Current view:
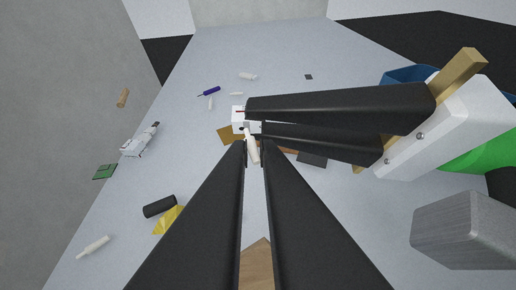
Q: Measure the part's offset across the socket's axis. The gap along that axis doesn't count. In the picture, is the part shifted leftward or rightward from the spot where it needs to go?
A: It's shifted rightward.
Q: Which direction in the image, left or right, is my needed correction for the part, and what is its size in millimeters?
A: Left, 3.0 mm
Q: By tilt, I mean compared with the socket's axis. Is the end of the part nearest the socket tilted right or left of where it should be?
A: left
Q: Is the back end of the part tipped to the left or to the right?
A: right
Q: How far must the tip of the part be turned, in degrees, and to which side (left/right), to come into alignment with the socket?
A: 16 degrees, right
